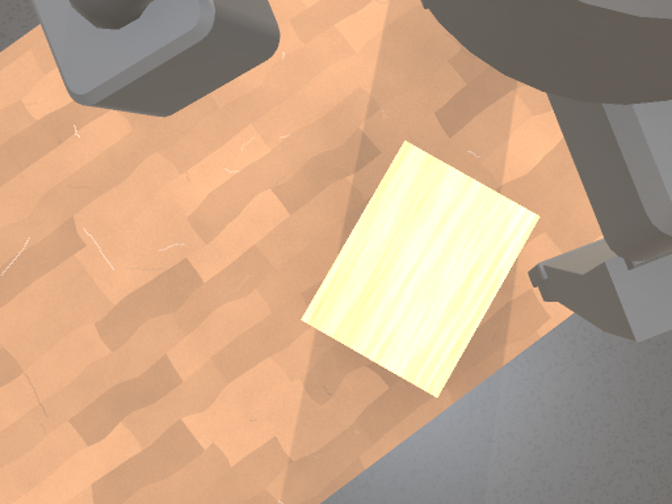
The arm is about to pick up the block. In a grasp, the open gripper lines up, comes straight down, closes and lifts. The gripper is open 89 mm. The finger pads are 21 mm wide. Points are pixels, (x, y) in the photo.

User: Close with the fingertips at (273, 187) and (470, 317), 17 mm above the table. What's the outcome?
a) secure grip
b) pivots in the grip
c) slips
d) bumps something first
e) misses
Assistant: d
